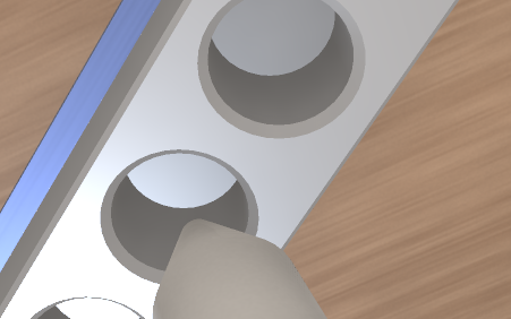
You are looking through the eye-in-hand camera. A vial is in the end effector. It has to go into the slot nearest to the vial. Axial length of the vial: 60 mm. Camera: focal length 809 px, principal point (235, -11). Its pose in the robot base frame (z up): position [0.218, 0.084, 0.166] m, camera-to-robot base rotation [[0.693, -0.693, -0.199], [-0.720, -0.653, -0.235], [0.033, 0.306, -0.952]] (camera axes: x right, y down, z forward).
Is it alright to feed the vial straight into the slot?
Not yet. Tilt the vial's rear end 14 degrees left and 5 degrees away from the camera, pivoting on its tip. Shift the vial 3.7 mm left and 2.6 mm toward the camera. Then slide it straight in.
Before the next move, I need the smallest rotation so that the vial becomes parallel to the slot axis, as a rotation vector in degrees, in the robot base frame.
[-7, -12, 0]
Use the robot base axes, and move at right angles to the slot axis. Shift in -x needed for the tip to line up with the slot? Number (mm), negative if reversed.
0.5
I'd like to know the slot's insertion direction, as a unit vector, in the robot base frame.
[0.00, 0.00, -1.00]
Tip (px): (196, 233)
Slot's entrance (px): (179, 219)
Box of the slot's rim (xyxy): [110, 158, 248, 278]
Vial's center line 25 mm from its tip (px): (228, 305)
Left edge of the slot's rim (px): (109, 218)
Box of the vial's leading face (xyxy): [180, 218, 212, 248]
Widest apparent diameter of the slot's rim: 139 px
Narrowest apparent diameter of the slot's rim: 119 px
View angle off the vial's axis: 33 degrees
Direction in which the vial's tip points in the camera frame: [-0.27, -0.23, 0.93]
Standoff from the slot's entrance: 1.0 mm
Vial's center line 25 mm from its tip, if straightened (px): (195, 316)
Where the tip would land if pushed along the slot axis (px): (196, 231)
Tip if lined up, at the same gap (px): (179, 222)
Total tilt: 14 degrees
